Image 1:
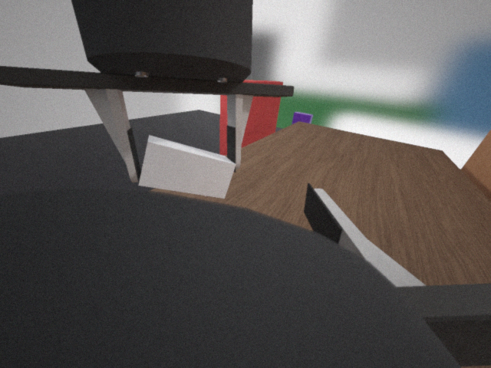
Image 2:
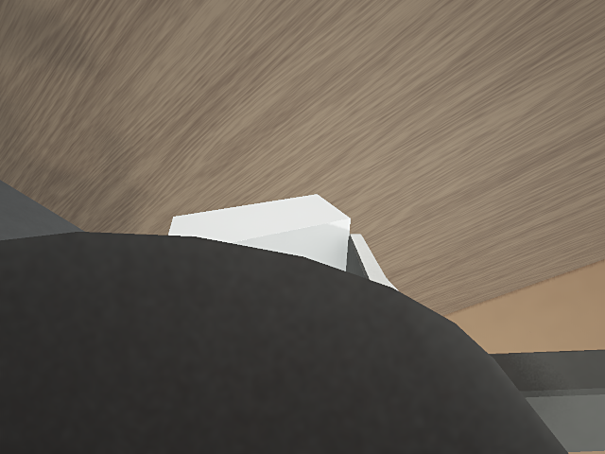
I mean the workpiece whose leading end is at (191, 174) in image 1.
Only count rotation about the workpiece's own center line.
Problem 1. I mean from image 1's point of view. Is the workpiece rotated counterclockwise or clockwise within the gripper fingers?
Clockwise
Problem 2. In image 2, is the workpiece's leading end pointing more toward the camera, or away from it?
Away
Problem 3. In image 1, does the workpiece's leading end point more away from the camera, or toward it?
Toward
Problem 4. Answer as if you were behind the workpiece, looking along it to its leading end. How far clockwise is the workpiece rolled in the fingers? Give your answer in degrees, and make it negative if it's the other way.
-20
